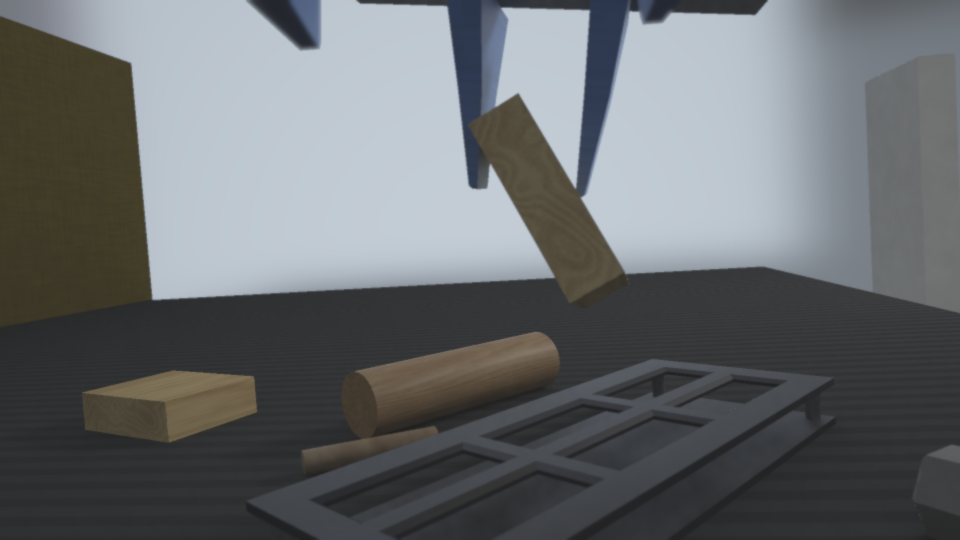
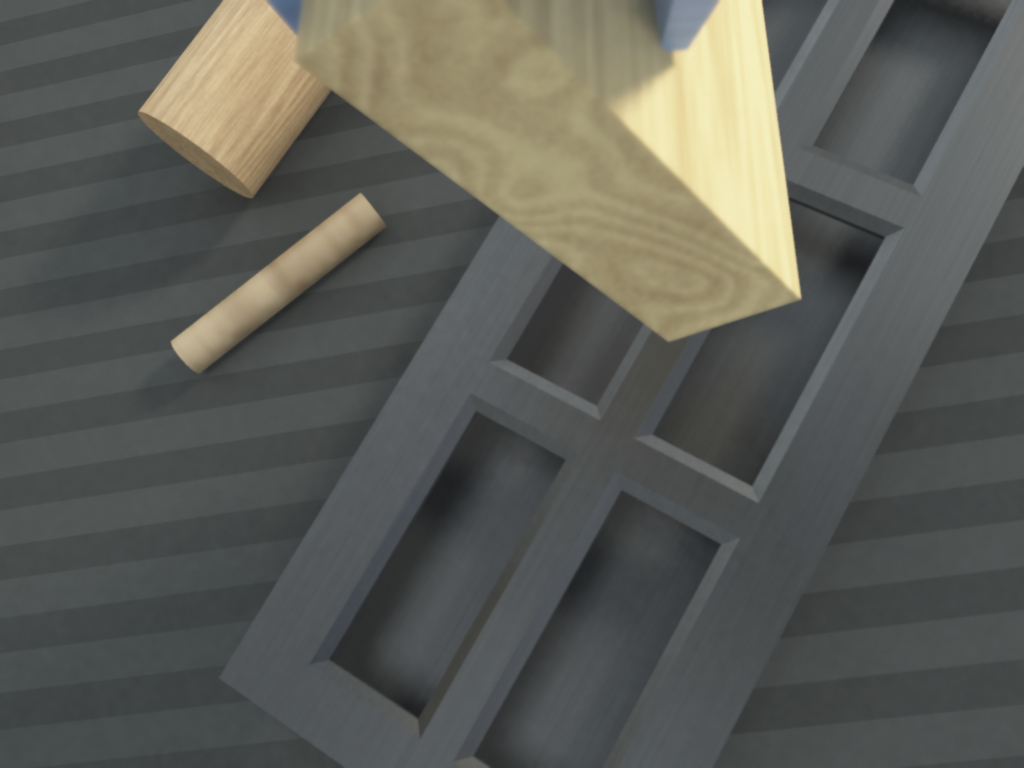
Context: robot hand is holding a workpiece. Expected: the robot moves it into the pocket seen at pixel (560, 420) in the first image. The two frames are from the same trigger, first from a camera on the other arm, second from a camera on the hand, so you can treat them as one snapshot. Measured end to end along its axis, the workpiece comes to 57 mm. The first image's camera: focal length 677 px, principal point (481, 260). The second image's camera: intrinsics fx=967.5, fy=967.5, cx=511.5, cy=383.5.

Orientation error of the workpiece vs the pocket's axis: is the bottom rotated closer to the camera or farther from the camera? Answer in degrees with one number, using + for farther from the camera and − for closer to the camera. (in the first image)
-12
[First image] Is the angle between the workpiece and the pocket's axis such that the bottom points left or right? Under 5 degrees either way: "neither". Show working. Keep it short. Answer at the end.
Bottom at (602, 292)
50 mm back along its center line: (519, 149)
If it were straight, that would be at (592, 118)
The difference has a component of 75.6 px left
At about 3.42 px/mm, that's 75.6 / 3.42 = 22.1 mm
Its top leans asin(22.1 / 50) = 26° that way, so its bottom points right
=> Right
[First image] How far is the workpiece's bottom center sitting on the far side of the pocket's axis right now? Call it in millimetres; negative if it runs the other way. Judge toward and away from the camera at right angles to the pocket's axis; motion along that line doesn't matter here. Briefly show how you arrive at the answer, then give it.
The first image: bottom at (602, 292), pocket at (560, 420)
The second image: bottom at (716, 162), pocket at (618, 262)
Let g be the gap along the axis, d the offset away from the first image's camera, and s the offset to the right in the first image
s ≈ 14.7 mm
In the first image it looks 35.5 mm out along the axis: 0.96 g + 0.28 d - 0.01 s = 35.5
In the second image it looks 9.2 mm out along the axis: 0.4 g + 0.92 d - 0.05 s = 9.2
Solving: g = 38.9 mm, d = -6.1 mm
=> -6.1
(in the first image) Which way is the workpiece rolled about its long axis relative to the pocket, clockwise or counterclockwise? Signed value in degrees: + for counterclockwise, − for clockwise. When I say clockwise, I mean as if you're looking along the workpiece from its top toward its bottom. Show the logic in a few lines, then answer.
Across its bottom, its midline runs from (578, 306) to (627, 278)
Matched to the pocket, that would run from (583, 304) to (622, 279)
So it's rolled about 34° counterclockwise
=> 34
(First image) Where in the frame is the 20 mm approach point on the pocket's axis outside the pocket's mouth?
(556, 355)
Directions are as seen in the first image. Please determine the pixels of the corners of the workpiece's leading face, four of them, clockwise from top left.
(569, 303), (625, 272), (629, 283), (584, 308)
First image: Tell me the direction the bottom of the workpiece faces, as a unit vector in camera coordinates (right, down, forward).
[0.47, 0.86, -0.20]
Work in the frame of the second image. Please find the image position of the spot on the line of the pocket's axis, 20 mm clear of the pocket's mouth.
(606, 208)
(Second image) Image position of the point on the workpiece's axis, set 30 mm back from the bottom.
(577, 10)
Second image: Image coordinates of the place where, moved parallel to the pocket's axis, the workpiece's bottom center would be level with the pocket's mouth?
(714, 281)
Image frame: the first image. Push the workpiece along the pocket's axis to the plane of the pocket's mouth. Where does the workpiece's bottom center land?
(610, 425)
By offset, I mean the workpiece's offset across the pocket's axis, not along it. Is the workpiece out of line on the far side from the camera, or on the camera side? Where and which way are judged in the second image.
On the camera side, 5.3 mm.
